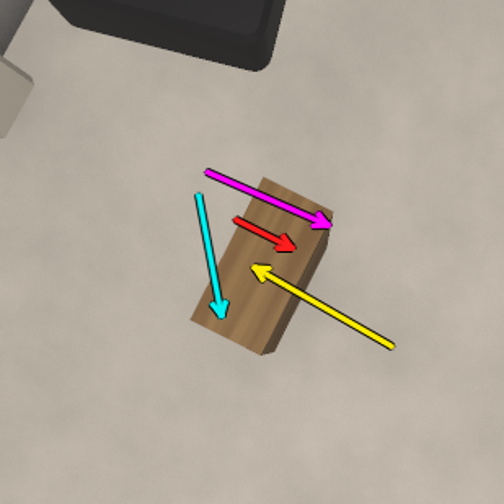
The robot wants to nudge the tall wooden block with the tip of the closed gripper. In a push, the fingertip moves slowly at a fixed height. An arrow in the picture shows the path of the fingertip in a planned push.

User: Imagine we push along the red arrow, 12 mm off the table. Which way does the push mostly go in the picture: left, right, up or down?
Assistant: right

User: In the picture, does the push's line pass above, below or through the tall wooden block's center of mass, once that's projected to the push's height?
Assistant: Above it

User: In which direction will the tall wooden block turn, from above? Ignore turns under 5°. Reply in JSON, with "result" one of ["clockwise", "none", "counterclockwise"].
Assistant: {"result": "clockwise"}
